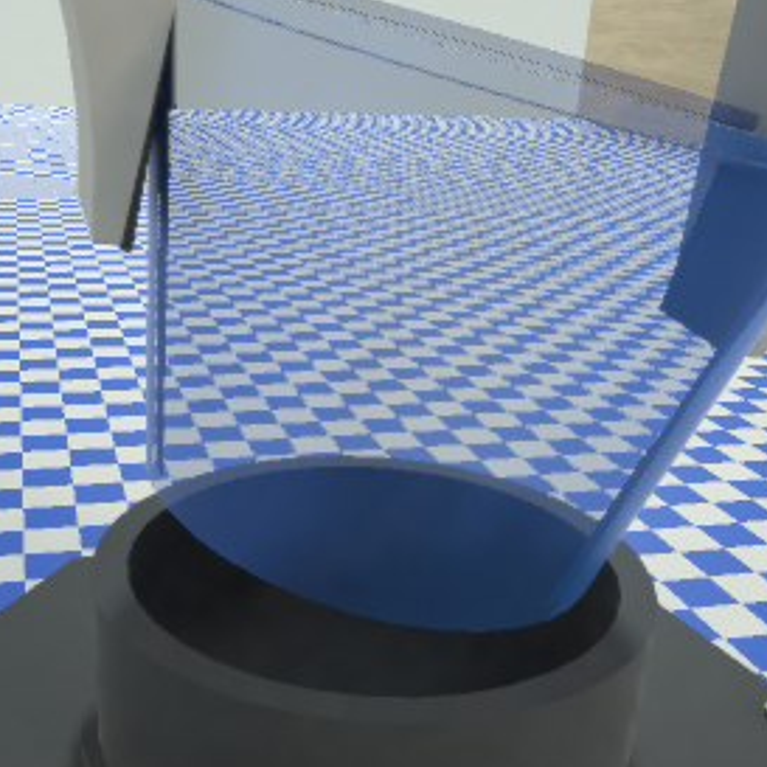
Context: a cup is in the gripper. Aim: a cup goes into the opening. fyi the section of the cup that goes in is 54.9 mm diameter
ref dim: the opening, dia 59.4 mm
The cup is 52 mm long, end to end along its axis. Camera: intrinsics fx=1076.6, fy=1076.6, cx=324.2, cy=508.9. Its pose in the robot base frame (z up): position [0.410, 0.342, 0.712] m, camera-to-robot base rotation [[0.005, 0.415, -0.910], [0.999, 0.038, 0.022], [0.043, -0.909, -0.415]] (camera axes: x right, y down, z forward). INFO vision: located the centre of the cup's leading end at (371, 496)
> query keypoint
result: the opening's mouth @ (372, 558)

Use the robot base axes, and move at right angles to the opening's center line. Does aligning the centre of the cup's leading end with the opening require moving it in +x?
Yes
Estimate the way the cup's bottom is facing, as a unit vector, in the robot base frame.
[-0.05, -0.21, -0.98]
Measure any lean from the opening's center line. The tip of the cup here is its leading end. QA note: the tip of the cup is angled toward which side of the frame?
Left
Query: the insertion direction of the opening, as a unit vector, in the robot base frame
[0.00, 0.00, -1.00]
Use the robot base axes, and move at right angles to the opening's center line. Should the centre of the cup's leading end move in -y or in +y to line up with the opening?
+y
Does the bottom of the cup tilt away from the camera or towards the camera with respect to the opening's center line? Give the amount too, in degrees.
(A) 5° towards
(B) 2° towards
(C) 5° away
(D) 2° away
D
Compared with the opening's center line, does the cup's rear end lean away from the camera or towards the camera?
Towards
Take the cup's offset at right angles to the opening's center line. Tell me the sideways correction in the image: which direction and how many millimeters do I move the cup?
Right, 0.7 mm
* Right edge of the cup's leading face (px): (586, 553)
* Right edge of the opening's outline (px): (616, 575)
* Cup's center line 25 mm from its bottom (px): (432, 300)
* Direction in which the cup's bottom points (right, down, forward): [-0.25, 0.86, 0.44]
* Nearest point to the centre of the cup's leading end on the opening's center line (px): (376, 501)
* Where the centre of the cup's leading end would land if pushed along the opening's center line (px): (367, 552)
